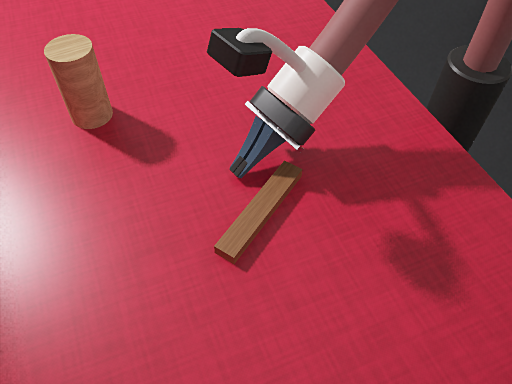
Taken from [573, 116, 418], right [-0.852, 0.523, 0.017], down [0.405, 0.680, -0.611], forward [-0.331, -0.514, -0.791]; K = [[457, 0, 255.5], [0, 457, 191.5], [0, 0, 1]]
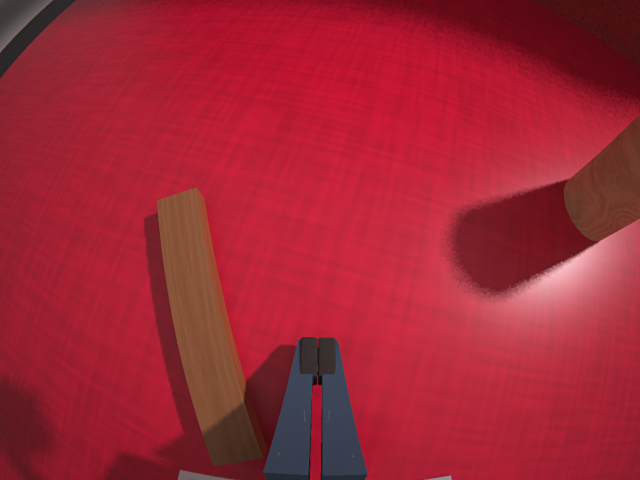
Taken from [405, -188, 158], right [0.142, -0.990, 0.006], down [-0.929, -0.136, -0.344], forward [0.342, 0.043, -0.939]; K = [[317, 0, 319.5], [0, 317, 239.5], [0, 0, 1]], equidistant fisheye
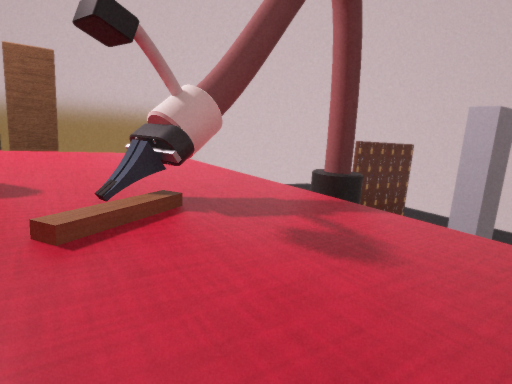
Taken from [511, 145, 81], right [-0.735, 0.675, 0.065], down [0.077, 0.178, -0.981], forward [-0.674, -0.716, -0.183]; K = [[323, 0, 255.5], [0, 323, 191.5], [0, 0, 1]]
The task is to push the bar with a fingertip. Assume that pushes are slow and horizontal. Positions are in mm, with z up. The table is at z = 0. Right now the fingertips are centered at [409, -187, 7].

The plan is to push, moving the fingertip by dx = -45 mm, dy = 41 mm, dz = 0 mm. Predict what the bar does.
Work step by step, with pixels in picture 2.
The push goes from [318, 342] to [219, 418].
In picture 2, it goes mostly left.
The center of mass is at [201, 321].
The push's line passes below the center of mass.
Pushing left, below the center of mass, turns it clockwise.
Answer: It slides, and turns clockwise by about 20° (seen from above).
